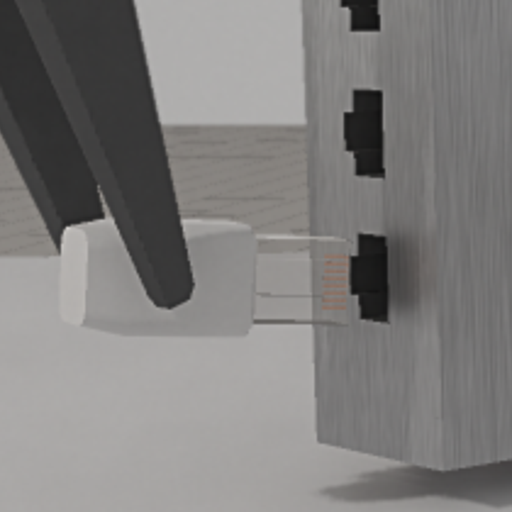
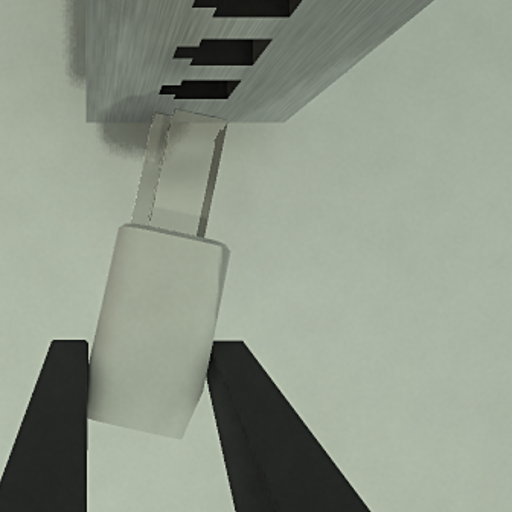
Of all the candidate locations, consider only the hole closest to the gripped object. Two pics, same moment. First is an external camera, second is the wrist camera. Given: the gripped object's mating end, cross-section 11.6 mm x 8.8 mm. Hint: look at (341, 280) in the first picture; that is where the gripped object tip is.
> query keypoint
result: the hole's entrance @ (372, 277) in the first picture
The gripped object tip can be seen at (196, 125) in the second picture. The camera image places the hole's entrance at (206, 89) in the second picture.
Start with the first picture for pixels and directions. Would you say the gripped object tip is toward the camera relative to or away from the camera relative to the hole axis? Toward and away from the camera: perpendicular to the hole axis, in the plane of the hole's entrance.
Away
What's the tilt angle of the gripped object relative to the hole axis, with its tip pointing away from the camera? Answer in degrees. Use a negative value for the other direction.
-11
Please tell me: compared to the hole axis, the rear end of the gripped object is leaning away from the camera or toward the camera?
Away
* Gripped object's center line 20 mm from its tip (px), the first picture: (203, 278)
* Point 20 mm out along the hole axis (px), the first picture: (251, 292)
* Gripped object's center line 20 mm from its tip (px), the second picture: (163, 279)
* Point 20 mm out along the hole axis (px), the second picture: (206, 248)
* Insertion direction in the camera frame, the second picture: [0.00, -1.00, 0.05]
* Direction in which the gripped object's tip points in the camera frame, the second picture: [0.22, -0.97, 0.14]
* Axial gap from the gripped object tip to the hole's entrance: 4.5 mm
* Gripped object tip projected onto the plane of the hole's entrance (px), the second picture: (195, 90)
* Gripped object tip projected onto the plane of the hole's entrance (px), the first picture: (367, 277)
